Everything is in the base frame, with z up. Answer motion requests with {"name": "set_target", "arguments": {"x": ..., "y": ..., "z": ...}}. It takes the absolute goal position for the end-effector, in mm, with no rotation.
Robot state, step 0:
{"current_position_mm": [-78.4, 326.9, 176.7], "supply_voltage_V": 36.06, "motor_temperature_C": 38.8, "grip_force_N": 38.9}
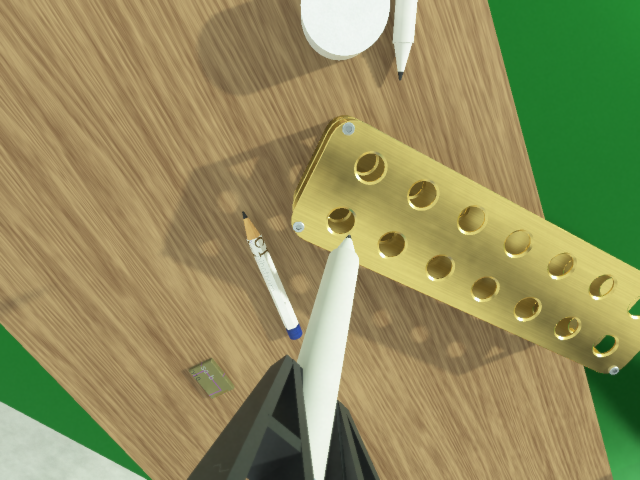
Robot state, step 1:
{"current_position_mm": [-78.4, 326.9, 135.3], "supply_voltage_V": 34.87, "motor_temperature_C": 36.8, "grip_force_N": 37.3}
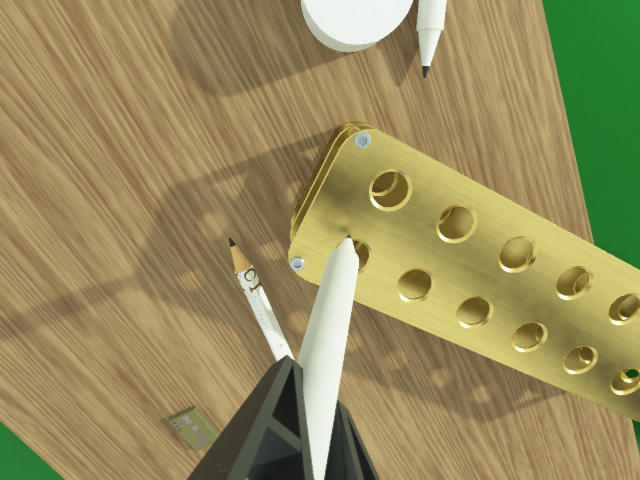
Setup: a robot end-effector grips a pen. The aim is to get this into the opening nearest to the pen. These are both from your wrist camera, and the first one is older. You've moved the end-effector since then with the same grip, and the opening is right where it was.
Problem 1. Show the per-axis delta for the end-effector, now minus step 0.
[0.0, 0.0, -41.4]
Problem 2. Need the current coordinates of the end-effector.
[-78.4, 326.9, 135.3]
